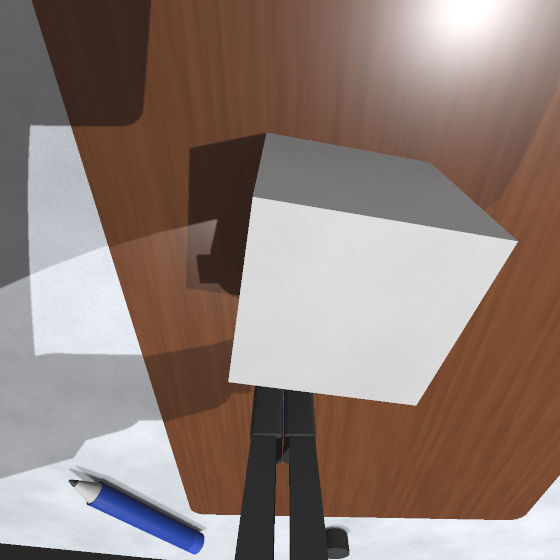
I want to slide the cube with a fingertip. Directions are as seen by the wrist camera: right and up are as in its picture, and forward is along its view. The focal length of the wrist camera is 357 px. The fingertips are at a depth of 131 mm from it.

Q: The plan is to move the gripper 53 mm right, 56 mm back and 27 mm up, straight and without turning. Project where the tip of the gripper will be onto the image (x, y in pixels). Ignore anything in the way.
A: (539, 351)

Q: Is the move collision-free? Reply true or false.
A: false

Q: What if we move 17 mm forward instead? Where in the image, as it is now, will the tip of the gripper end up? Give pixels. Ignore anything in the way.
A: (283, 380)

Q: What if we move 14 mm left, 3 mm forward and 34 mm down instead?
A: (246, 484)

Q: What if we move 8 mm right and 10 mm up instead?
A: (306, 366)
